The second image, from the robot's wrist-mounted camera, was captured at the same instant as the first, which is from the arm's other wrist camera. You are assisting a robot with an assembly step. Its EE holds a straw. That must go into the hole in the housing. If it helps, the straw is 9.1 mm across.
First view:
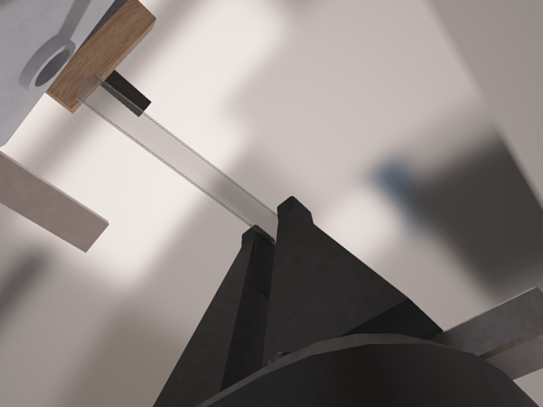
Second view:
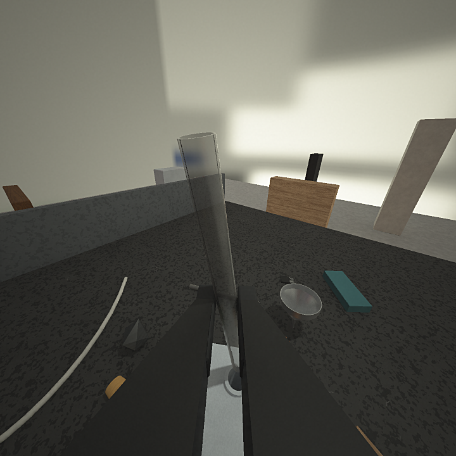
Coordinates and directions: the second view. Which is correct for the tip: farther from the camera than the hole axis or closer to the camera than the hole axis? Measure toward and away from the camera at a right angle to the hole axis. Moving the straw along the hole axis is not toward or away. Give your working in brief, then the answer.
The second view: tip at [238, 363], hole at [238, 378]
The first view: tip at [86, 87], hole at [52, 68]
Let g be the gap along the axis, d the offset away from the second view's camera, and s the offset to the right in the second view
s ≈ -0.4 mm
In the second view it looks 7.2 mm out along the axis: 0.4 g + 0.92 d = 7.2
In the first view it looks 9.0 mm out along the axis: 0.98 g + 0.2 d + 0.08 s = 9.0
Solving: g = 8.4 mm, d = 4.2 mm
Answer: farther
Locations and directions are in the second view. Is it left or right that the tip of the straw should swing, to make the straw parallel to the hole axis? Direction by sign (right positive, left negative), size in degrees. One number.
-6
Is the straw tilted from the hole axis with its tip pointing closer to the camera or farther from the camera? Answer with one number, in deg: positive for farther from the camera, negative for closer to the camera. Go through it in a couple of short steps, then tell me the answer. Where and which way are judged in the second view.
If it were straight, the straw would be seen about 26° from end-on
It's seen about 18° from end-on
Its back end leans 26 - 18 = 8° closer to the camera, so its tip points farther from the camera
Answer: +8
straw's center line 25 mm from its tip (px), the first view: [159, 141]
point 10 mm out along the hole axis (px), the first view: [86, 95]
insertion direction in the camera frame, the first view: [-0.69, -0.60, -0.41]
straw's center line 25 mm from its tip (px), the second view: [235, 347]
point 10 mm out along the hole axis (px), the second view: [238, 369]
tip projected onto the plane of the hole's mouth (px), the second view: [238, 370]
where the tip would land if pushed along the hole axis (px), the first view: [60, 65]
